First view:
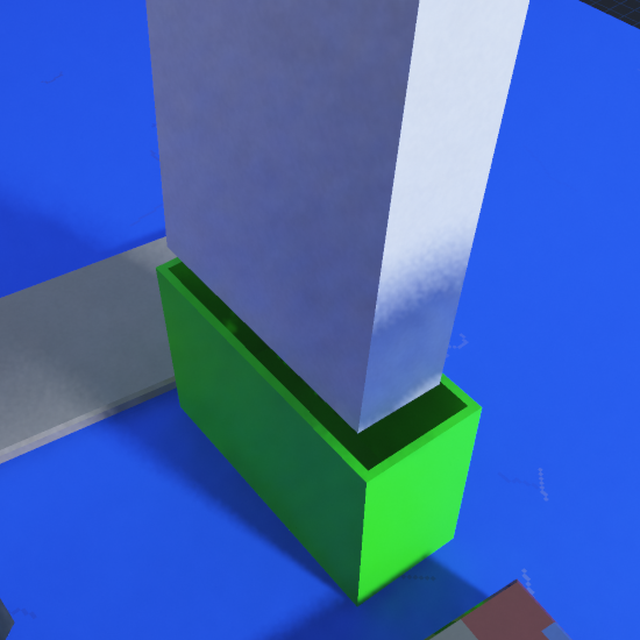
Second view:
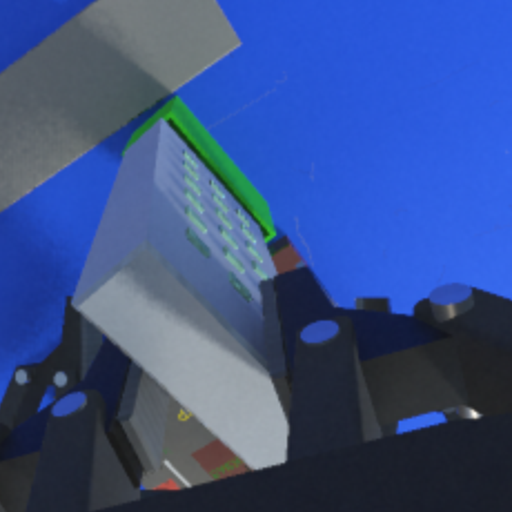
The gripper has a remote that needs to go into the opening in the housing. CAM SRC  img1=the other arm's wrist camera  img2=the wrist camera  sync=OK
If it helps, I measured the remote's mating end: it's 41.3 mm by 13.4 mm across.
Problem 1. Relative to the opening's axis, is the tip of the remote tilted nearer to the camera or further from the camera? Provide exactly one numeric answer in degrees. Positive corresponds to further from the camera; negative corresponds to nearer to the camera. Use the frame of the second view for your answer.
1
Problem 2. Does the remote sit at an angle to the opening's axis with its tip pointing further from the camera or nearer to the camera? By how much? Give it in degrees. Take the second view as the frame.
1 degree further
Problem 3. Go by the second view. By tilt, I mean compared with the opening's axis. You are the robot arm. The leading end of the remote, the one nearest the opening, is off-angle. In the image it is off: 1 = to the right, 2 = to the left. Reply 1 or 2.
2
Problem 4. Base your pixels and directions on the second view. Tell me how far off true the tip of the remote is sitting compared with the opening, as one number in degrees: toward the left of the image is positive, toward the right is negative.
3°
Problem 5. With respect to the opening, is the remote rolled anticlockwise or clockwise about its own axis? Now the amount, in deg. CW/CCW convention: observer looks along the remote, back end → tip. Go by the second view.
1 degree anticlockwise
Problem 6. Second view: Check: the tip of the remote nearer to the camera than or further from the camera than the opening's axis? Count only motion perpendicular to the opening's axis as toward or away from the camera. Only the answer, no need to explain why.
nearer
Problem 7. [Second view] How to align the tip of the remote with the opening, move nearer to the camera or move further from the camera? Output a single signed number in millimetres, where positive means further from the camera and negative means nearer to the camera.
2
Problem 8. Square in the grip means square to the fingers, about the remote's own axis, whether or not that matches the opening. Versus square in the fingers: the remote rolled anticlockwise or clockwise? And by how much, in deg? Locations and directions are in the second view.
21 degrees anticlockwise
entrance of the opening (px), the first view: [308, 333]
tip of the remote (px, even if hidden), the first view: [295, 315]
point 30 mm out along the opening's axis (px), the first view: [306, 137]
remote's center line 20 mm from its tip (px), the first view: [302, 191]
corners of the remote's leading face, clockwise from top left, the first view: [175, 251], [244, 221], [430, 386], [358, 430]
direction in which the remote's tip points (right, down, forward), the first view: [-0.06, 0.64, 0.77]
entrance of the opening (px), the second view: [200, 196]
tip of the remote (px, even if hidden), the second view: [194, 189]
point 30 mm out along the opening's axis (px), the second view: [198, 233]
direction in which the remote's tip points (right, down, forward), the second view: [-0.05, -0.40, 0.92]
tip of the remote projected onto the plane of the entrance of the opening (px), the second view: [194, 188]
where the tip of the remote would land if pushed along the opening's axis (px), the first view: [295, 320]
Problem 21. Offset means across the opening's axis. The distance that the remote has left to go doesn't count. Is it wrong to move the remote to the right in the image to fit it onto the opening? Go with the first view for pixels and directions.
No
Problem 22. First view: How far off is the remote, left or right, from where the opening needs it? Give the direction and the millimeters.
2 mm left
